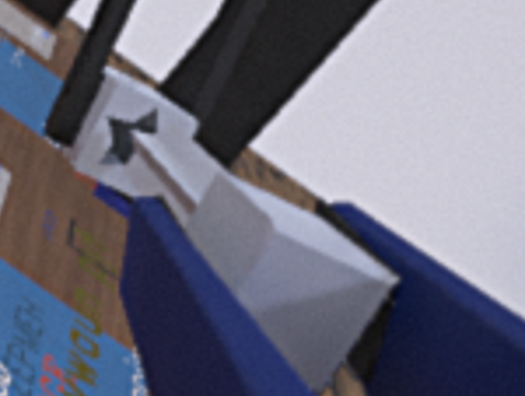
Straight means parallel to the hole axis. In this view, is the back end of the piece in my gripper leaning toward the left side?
Yes
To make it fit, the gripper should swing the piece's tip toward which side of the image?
Left
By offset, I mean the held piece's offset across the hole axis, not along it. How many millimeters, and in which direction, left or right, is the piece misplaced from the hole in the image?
2 mm, right
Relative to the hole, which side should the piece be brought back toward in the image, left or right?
Left
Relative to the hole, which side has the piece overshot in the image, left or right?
Right
